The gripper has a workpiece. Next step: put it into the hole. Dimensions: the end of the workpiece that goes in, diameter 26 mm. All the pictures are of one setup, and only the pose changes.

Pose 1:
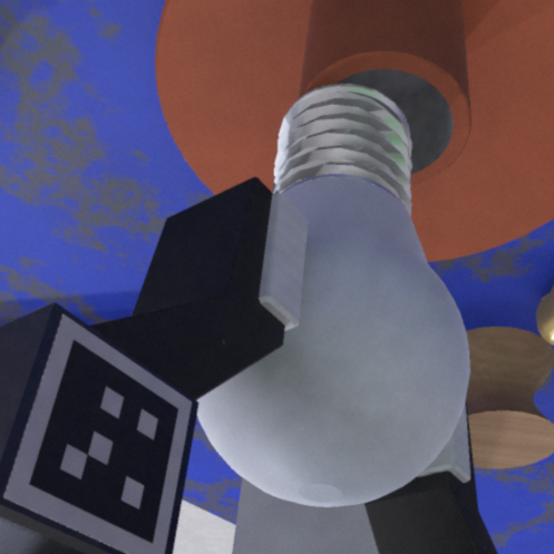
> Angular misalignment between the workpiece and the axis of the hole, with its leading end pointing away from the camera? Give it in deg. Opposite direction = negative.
0.0

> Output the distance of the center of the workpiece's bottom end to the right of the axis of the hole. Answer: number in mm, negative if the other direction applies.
-7

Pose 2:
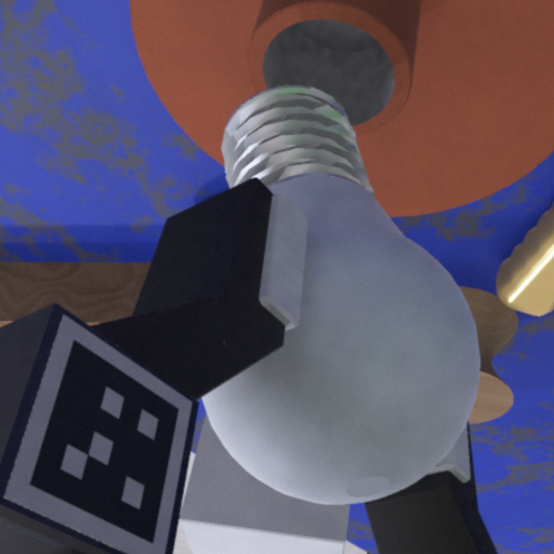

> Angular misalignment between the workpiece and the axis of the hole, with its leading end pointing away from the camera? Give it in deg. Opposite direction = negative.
7.4

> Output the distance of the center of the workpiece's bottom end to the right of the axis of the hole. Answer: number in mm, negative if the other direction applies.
-5

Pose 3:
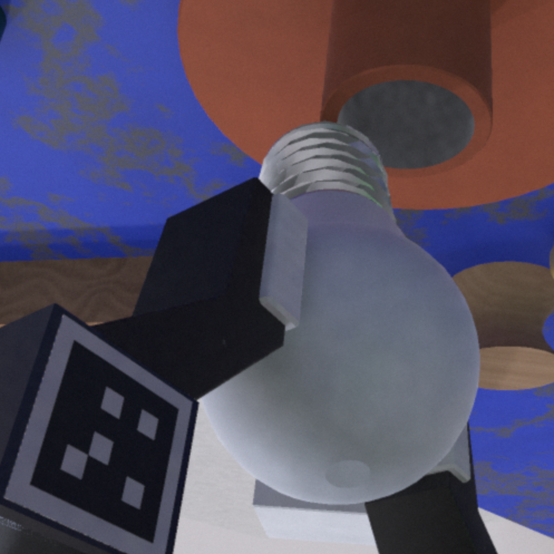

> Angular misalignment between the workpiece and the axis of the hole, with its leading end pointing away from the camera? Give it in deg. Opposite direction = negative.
22.8

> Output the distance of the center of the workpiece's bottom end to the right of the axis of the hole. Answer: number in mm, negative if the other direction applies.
-16

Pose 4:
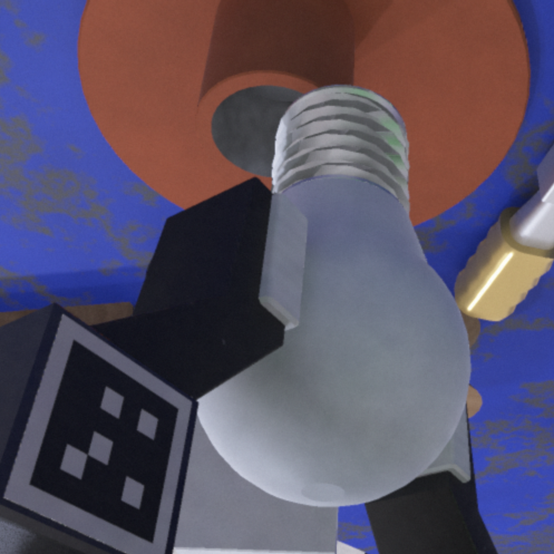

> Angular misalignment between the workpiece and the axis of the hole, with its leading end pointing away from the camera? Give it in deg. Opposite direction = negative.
3.7

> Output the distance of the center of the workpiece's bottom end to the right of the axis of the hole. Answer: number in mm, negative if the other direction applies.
14

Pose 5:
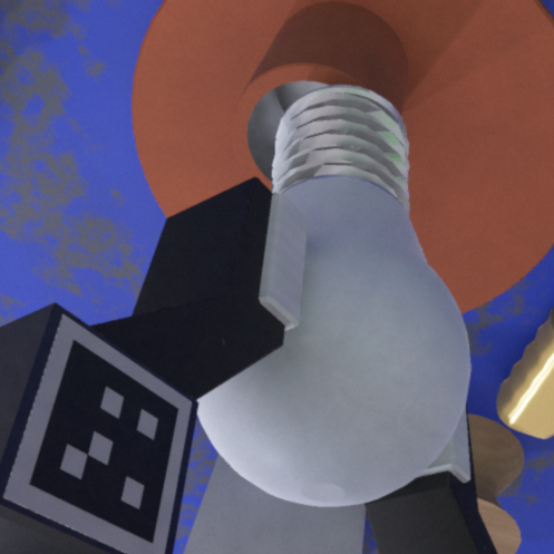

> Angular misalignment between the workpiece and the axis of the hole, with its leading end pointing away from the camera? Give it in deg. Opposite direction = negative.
-9.2

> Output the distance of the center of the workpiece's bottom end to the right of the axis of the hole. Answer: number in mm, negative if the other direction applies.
6

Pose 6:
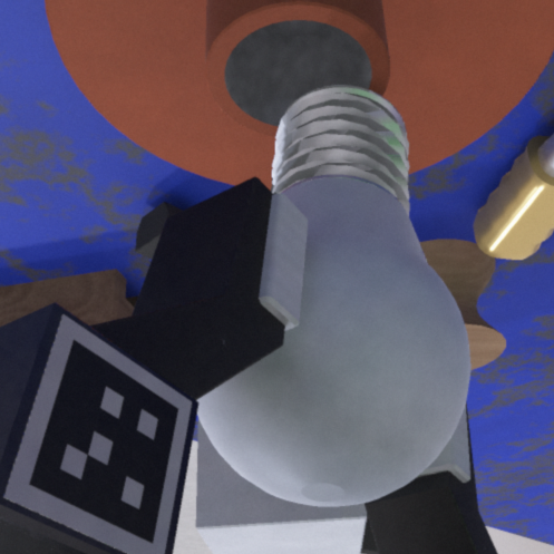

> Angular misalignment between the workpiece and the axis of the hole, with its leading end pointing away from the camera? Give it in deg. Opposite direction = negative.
9.4

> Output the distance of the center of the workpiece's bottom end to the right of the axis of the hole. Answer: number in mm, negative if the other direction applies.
8
